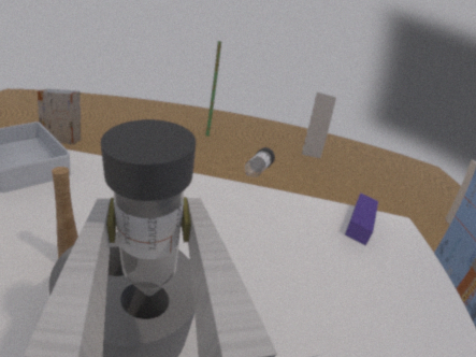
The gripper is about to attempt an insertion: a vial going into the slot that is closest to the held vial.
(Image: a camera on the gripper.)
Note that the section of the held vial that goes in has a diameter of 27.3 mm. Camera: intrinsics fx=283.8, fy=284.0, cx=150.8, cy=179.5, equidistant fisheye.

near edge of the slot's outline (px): (142, 319)
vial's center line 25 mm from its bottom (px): (149, 264)
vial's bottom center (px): (149, 290)

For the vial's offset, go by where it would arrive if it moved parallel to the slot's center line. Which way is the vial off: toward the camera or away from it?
Away from the camera, 3.4 mm.

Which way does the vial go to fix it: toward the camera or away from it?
Toward the camera, 3.4 mm.

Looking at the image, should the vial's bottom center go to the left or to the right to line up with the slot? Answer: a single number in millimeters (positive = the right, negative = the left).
-2.1

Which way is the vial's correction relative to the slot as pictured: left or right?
Left
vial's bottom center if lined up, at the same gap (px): (145, 294)
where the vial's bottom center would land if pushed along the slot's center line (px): (149, 295)
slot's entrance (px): (144, 299)
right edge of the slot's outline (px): (169, 301)
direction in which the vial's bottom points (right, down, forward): [0.00, 0.81, 0.59]

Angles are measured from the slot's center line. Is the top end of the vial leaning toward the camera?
Yes
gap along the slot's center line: 4.3 mm
